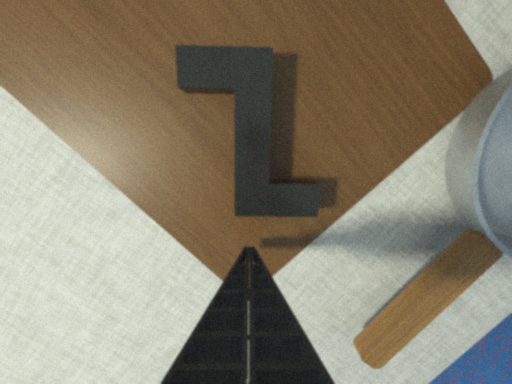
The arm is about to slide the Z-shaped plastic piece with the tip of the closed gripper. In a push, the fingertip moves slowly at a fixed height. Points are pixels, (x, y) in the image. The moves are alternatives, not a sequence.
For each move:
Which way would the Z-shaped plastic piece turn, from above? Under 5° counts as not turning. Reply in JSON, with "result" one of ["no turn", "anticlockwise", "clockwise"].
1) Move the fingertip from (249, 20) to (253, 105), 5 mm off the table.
{"result": "no turn"}
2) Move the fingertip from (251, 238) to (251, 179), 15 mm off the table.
{"result": "no turn"}
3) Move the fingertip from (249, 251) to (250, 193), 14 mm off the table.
{"result": "no turn"}
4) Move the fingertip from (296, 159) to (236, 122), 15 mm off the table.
{"result": "no turn"}
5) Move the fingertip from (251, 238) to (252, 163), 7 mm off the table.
{"result": "no turn"}
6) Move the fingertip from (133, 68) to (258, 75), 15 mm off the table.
{"result": "clockwise"}
